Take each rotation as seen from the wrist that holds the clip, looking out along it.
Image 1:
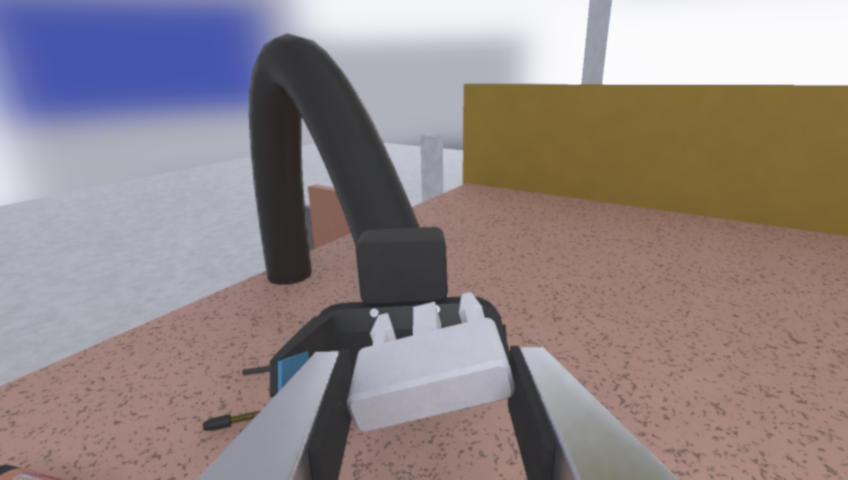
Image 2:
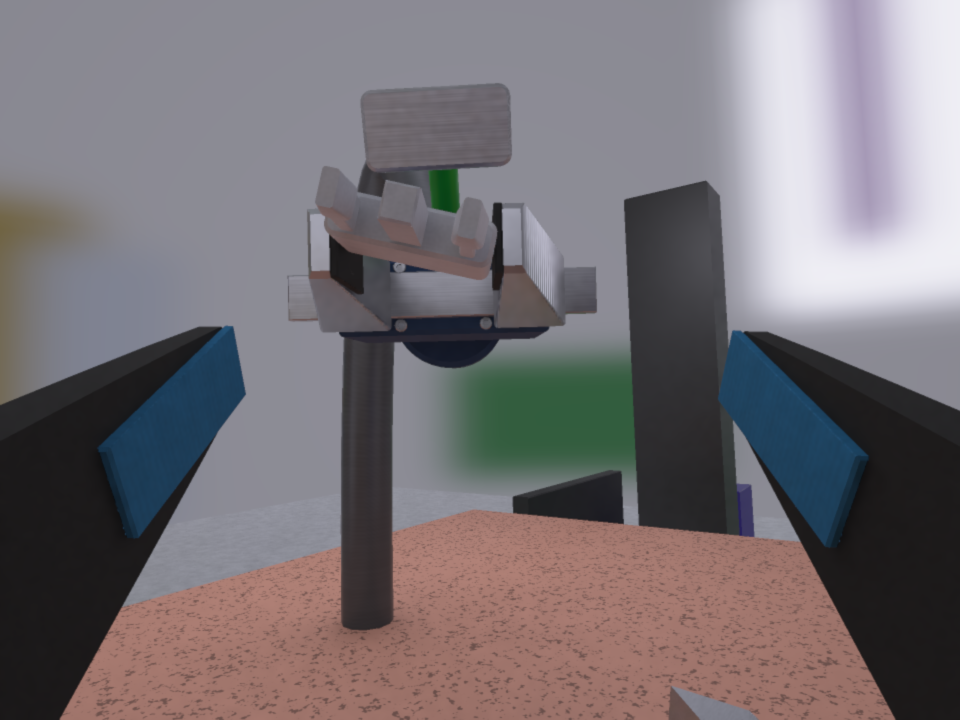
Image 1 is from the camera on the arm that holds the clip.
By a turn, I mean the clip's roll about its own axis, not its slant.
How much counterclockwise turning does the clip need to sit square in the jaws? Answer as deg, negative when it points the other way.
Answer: -14
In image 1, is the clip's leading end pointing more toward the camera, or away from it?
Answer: away
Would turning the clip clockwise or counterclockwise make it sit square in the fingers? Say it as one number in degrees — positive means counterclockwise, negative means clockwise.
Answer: -14
